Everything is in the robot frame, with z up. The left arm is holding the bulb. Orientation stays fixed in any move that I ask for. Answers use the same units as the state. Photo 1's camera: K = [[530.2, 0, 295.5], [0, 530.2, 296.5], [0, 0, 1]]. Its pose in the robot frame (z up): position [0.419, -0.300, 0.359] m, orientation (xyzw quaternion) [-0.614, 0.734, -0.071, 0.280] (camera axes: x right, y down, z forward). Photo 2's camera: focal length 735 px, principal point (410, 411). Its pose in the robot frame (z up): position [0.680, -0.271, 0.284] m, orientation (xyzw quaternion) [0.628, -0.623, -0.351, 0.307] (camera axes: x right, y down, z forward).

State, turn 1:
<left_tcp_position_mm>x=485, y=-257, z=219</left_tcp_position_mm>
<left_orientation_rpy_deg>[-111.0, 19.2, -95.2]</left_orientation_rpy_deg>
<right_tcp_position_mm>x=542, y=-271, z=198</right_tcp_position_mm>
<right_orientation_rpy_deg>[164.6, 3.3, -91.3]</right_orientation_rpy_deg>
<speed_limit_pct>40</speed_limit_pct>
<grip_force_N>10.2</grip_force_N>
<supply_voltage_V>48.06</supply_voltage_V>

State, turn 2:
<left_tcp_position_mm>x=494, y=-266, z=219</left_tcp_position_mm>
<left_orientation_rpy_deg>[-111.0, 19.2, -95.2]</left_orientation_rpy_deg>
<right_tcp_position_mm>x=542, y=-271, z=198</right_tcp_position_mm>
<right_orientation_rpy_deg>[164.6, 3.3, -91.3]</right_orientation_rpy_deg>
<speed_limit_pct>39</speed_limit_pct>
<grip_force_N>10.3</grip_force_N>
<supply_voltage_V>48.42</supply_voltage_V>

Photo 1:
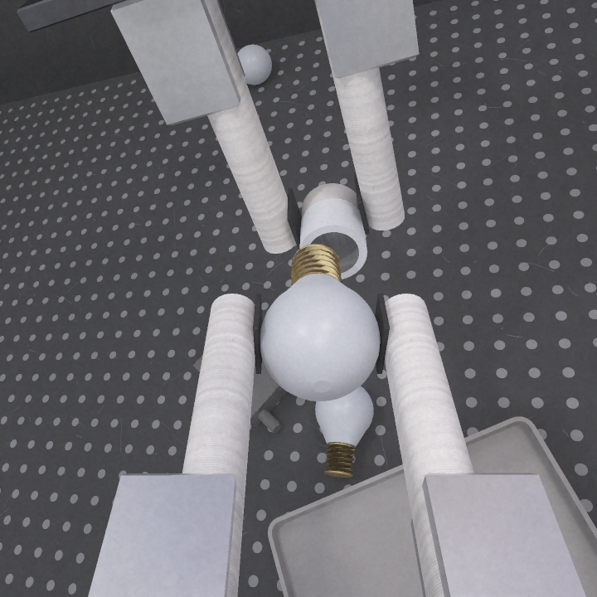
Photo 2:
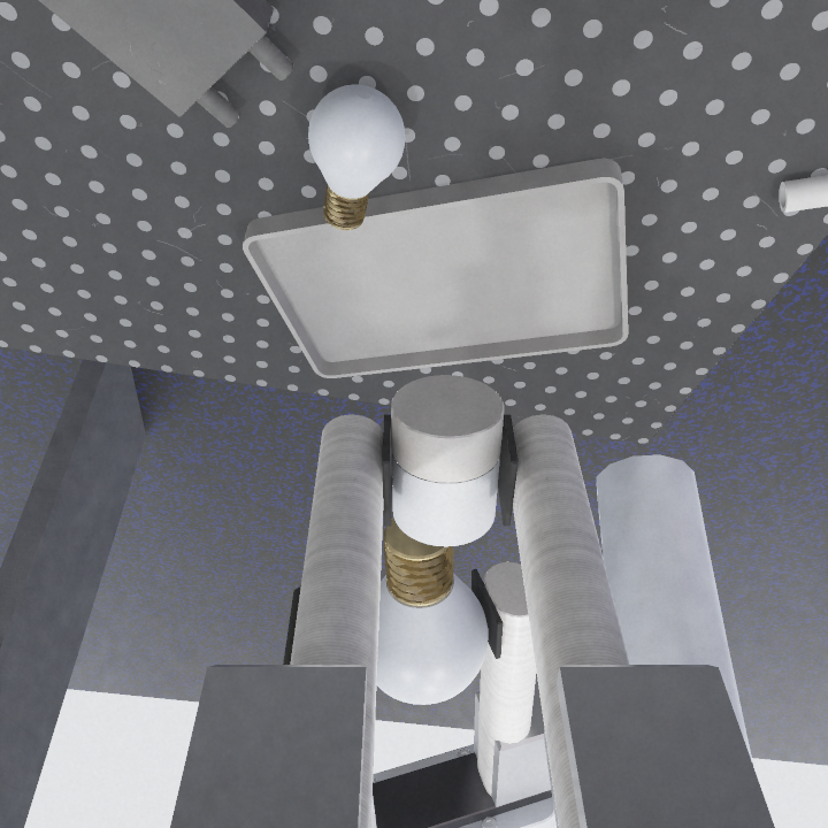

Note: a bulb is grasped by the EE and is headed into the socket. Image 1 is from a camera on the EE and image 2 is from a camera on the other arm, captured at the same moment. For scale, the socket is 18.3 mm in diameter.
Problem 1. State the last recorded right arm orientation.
[164.6, 3.3, -91.3]
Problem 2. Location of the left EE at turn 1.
x=485, y=-257, z=219
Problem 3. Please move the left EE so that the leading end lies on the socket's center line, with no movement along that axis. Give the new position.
x=493, y=-272, z=217
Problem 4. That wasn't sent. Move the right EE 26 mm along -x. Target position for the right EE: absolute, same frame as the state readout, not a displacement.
x=516, y=-271, z=198
